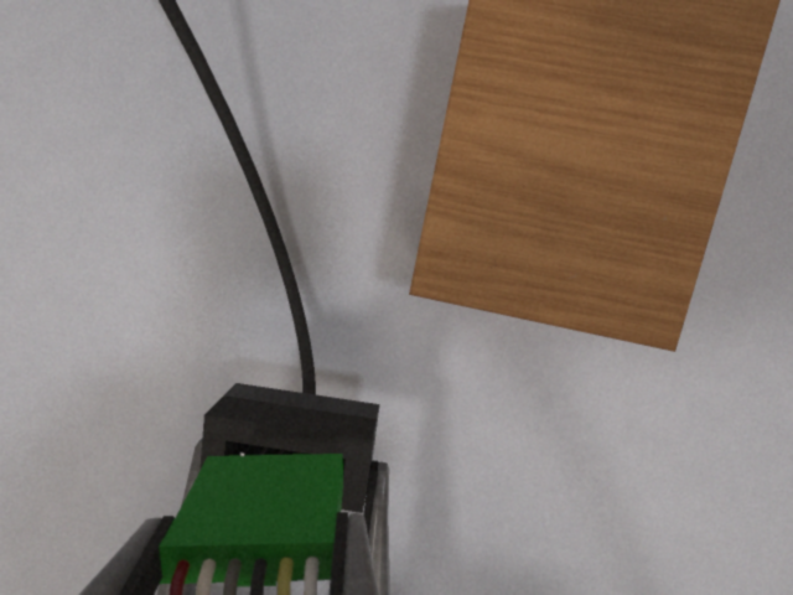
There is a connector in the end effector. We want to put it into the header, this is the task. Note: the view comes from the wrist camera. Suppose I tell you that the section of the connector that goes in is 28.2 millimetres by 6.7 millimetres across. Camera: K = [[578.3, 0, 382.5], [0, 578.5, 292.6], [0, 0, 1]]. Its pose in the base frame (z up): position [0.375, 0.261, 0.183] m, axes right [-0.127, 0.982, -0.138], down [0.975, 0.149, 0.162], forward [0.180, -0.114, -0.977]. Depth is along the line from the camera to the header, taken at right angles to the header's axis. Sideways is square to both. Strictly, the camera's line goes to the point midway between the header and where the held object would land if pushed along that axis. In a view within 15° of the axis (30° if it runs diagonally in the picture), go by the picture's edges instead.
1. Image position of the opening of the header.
(283, 464)

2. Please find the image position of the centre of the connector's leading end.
(276, 468)

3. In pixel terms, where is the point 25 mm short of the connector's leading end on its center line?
(252, 548)

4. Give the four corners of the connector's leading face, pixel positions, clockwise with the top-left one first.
(208, 455), (342, 452), (343, 481), (210, 483)

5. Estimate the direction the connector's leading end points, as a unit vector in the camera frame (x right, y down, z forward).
[-0.02, -0.25, 0.97]

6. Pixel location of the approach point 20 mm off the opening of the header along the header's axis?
(259, 509)

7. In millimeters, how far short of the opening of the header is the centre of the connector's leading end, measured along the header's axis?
14.2 mm

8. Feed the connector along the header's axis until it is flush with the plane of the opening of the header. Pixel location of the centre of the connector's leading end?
(291, 440)

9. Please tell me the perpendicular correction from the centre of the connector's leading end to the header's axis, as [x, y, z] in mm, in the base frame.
[6.4, -1.3, 0.1]

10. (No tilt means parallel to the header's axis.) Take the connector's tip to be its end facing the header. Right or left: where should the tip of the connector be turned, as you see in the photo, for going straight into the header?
right

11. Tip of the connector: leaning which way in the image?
Left

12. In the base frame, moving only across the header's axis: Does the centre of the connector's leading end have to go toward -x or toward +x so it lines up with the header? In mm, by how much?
+x, 6.4 mm

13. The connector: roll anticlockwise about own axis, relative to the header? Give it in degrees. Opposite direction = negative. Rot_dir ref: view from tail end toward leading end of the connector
8

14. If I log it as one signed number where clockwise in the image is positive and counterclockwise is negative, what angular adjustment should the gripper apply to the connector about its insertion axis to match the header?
8°

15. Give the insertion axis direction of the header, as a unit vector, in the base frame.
[0.00, -0.07, -1.00]

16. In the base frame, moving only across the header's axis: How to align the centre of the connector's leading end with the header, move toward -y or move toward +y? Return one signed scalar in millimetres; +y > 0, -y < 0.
-1.3

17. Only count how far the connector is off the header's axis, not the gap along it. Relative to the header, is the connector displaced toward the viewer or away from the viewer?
Toward the viewer

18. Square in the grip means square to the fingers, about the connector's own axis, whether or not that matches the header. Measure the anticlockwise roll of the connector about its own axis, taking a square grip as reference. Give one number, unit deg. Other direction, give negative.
0
